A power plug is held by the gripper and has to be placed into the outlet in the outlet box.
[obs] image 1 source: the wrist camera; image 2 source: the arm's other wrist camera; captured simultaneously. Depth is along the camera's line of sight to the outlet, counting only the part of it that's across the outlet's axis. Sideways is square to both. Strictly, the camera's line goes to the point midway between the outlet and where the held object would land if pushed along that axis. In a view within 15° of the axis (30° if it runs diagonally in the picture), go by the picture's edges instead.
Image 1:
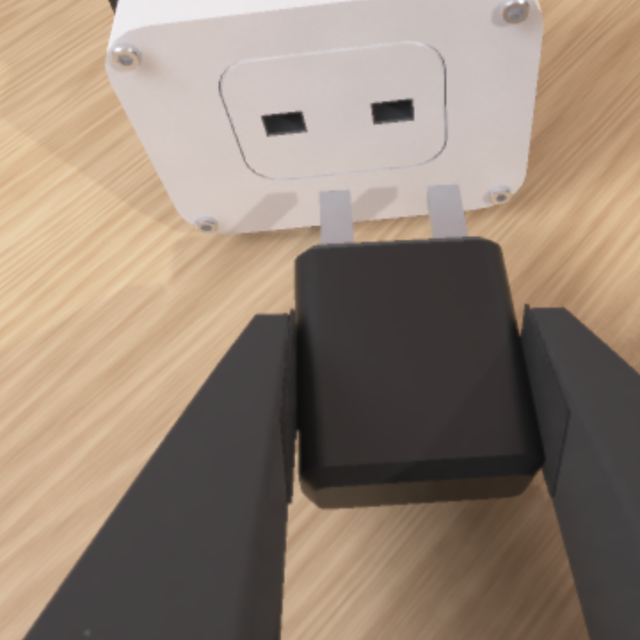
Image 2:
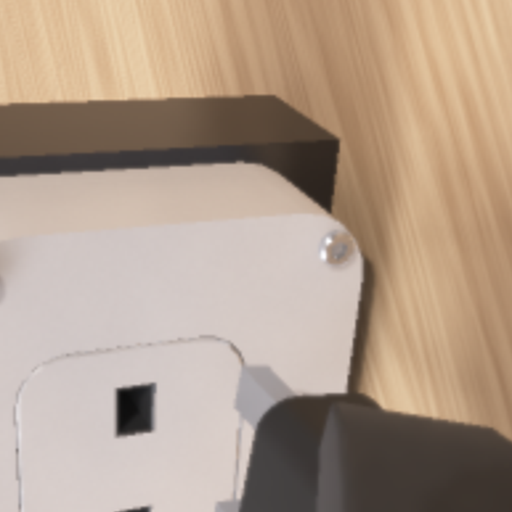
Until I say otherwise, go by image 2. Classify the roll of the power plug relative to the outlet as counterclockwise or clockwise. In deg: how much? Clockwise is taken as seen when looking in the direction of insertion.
6.5 degrees clockwise
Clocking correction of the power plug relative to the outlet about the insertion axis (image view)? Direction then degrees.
CCW 6.5 deg
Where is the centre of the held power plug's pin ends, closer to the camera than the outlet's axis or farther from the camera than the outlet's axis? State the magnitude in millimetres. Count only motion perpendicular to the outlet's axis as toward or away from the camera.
1.8 mm closer
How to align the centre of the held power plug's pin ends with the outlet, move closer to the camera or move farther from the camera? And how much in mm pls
1.8 mm farther
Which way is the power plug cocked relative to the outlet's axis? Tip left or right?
left
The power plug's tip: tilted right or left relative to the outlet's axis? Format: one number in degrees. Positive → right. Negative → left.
-1.7
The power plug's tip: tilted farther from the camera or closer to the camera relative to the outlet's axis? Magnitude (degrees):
0.4 degrees farther
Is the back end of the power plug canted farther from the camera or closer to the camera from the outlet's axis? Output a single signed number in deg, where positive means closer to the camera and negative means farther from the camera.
0.4
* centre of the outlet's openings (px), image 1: (338, 117)
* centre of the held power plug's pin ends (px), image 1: (388, 192)
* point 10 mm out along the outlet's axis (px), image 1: (339, 155)
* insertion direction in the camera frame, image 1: [-0.04, -0.82, 0.57]
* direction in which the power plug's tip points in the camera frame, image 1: [-0.06, -0.83, 0.55]
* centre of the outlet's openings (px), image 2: (133, 472)
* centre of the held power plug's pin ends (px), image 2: (236, 452)
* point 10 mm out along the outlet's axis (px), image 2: (156, 509)
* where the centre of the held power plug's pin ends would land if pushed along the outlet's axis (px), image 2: (206, 413)
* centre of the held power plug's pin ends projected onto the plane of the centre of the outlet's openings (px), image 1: (385, 151)
